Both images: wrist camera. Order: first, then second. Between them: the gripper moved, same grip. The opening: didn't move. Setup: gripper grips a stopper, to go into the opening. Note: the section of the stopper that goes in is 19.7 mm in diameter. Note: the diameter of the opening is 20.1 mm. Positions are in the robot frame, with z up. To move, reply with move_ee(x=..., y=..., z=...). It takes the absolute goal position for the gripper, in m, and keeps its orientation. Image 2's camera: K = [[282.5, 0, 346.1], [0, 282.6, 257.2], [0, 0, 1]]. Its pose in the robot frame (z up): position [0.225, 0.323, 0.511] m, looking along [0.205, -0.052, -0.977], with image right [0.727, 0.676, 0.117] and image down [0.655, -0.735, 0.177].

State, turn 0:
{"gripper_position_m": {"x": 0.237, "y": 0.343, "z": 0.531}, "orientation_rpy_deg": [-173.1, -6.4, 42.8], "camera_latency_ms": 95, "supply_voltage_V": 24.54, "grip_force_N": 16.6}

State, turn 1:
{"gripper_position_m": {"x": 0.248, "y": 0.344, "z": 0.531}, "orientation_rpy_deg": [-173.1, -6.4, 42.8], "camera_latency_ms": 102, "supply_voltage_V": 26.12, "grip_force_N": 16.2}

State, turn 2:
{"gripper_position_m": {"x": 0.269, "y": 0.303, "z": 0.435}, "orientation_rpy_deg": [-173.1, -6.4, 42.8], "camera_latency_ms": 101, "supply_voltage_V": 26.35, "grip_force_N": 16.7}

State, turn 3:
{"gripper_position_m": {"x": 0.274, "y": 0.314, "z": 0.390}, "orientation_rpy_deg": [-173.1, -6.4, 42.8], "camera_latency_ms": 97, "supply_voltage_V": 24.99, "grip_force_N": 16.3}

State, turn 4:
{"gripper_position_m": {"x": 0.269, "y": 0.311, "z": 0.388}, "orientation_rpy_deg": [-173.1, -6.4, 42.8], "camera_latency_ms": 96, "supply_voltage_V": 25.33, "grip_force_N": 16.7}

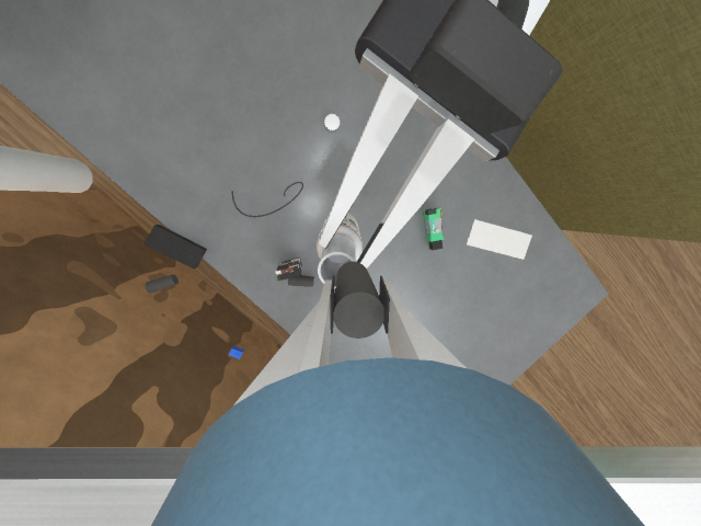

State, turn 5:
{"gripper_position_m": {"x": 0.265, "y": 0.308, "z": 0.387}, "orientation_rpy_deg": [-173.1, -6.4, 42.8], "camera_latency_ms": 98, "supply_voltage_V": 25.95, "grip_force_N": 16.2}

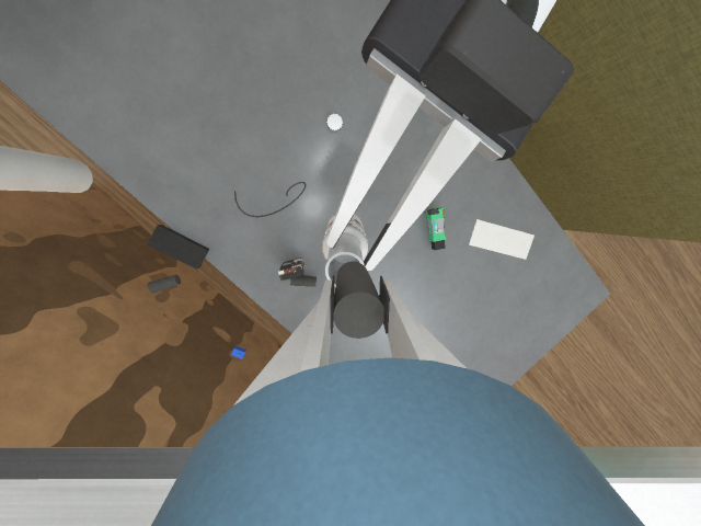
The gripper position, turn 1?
{"x": 0.248, "y": 0.344, "z": 0.531}
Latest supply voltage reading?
25.95 V
